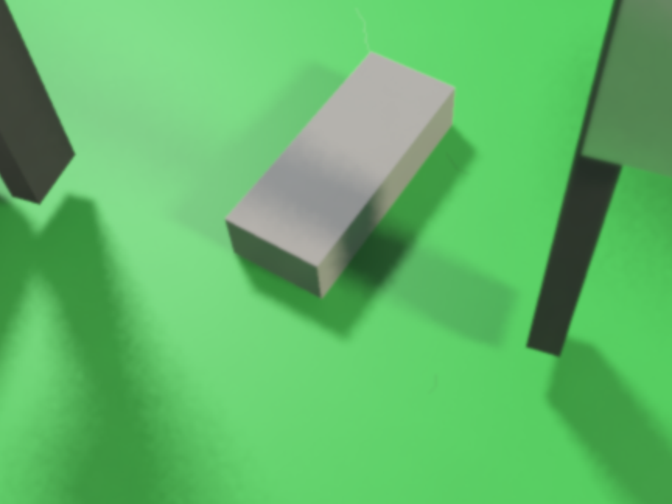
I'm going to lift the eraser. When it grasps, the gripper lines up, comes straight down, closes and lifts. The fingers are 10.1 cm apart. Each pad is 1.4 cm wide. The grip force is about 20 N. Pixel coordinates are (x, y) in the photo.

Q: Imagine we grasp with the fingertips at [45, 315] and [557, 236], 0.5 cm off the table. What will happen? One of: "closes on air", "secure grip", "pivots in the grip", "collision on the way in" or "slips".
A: slips
